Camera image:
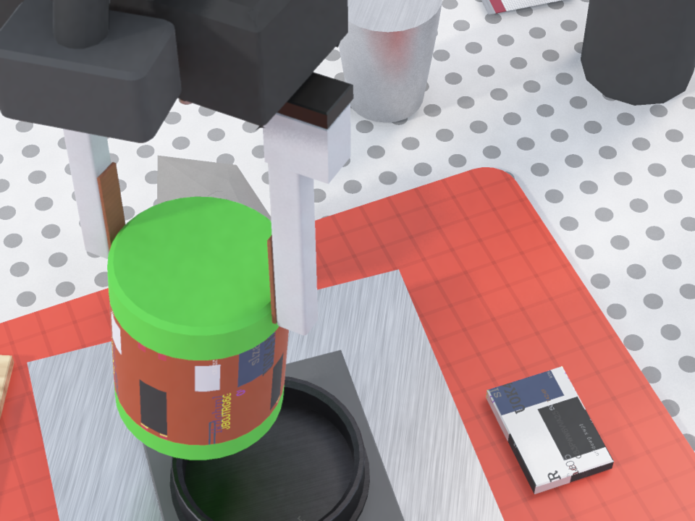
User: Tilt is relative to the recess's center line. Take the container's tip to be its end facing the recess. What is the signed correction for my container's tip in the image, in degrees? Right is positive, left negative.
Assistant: 6°

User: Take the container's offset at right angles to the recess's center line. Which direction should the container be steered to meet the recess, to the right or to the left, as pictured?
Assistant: It should be steered to the right.

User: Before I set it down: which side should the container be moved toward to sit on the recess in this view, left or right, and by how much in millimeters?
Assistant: Right, 23 millimeters

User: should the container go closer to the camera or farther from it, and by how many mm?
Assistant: closer to the camera, 16 mm

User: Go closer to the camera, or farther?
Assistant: Closer.

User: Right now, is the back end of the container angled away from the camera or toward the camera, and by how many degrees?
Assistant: Away from the camera, 3 degrees

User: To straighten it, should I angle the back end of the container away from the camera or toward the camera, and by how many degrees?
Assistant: Toward the camera, 3 degrees

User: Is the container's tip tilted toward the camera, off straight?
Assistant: Yes.
